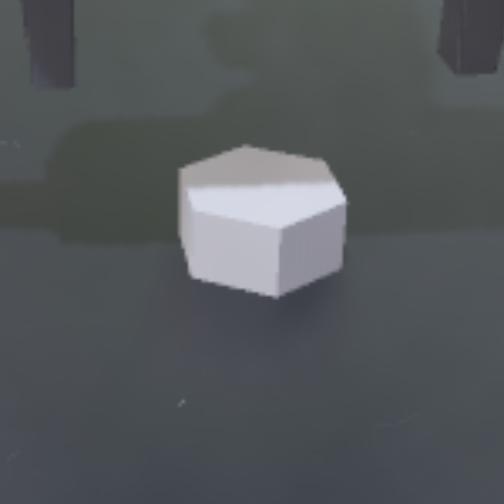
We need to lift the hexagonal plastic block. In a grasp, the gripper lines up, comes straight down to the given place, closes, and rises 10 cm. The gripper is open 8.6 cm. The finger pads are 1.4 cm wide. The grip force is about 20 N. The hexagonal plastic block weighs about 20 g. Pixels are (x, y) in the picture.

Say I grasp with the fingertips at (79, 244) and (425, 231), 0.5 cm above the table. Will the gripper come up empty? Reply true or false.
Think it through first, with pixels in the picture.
Way in: clear.
The fingers overlap it by 1.4 cm from their tips.
Width at the pads: 3.6 cm
Once gripped, the pads press on it head-on.
Weight: about 20 g
Center of mass: (259, 217), 0.2 cm horizontally from the middle of where it's gripped
The pads can hold that.
Answer: false
